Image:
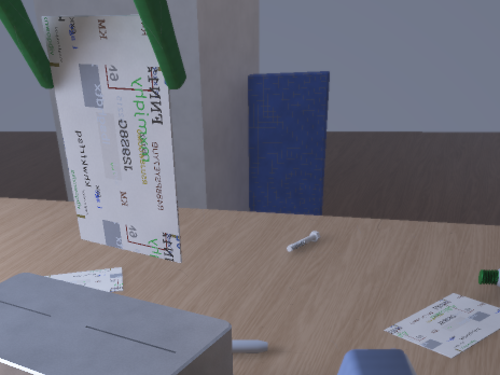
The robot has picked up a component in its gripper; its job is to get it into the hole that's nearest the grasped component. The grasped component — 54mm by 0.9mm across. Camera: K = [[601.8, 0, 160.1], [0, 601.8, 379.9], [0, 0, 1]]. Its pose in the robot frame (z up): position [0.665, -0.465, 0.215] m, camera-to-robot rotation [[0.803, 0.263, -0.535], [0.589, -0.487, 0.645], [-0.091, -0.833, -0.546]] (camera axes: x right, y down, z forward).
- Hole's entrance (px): (128, 338)
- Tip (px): (129, 250)
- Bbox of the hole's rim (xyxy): [86, 326, 174, 352]
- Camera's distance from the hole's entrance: 28.4 cm
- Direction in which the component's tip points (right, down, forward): [0.09, 0.79, 0.60]
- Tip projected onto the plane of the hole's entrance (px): (140, 341)
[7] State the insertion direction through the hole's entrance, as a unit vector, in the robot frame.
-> [0.00, 0.00, -1.00]
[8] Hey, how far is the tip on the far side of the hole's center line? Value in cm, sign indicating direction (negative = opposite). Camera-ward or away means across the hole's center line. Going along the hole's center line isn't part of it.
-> -0.41
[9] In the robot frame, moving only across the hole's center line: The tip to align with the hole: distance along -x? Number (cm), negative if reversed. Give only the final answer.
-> 0.67
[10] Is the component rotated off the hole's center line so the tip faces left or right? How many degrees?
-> 0 deg
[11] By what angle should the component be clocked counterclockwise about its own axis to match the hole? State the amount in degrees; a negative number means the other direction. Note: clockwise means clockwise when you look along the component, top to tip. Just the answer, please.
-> 0
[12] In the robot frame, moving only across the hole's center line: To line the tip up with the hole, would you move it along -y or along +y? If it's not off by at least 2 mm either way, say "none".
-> none
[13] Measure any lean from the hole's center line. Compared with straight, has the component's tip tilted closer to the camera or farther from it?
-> Farther from the camera.
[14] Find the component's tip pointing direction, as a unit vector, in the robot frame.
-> [-0.04, 0.05, -1.00]
